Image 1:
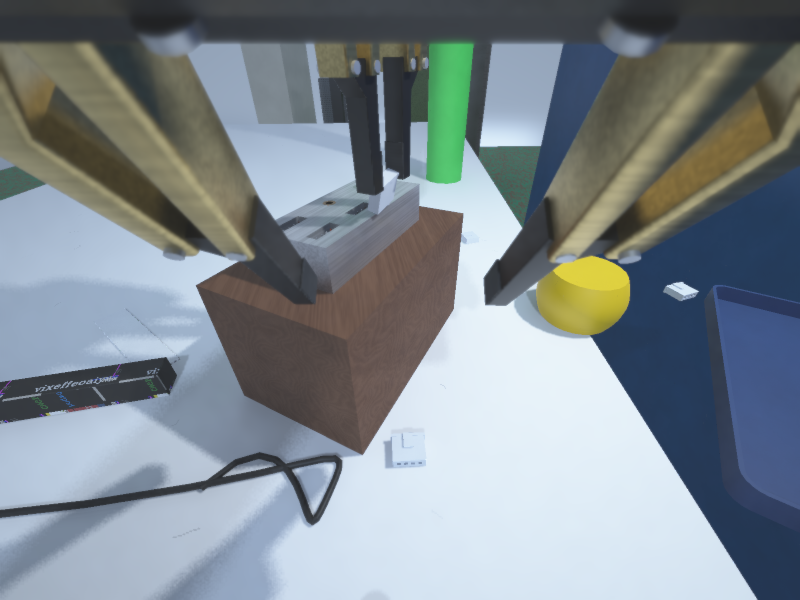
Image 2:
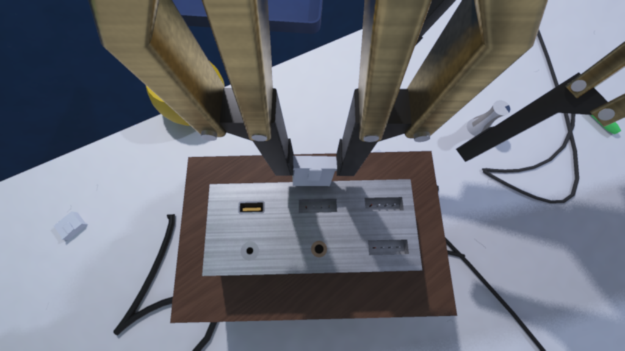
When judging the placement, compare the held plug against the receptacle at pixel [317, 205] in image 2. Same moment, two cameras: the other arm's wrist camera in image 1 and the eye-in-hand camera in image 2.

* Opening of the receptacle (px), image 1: [359, 208]
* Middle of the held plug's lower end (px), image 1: [380, 204]
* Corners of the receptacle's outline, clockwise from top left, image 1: [344, 213], [363, 202], [373, 203], [355, 215]
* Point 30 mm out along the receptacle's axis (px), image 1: [355, 155]
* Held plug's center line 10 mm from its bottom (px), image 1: [383, 190]
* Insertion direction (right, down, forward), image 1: [0.02, 0.80, 0.59]
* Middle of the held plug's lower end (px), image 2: [310, 180]
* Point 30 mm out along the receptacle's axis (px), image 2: [318, 193]
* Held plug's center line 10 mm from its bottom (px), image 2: [313, 170]
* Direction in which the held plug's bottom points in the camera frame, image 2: [-0.12, 0.53, 0.84]
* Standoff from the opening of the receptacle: 3 mm
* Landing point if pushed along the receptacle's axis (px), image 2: [311, 182]
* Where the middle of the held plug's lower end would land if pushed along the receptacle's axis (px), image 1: [381, 209]
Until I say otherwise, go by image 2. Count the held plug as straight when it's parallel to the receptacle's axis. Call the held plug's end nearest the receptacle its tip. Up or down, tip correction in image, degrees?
Up 16°
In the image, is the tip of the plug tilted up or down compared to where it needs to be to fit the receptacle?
down
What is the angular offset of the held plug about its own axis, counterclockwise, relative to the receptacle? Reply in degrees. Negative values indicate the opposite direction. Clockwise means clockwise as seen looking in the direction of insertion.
1
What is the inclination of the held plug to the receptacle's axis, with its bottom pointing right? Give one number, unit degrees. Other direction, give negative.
-7
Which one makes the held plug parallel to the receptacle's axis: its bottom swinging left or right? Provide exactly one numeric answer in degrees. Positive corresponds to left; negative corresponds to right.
-7
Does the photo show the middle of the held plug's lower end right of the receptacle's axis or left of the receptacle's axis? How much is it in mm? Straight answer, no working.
4 mm left
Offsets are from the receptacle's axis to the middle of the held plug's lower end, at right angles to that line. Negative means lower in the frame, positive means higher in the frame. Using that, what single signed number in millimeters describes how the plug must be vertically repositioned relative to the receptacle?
-13 mm
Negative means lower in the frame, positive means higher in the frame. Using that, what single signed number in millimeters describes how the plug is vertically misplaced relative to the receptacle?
+13 mm
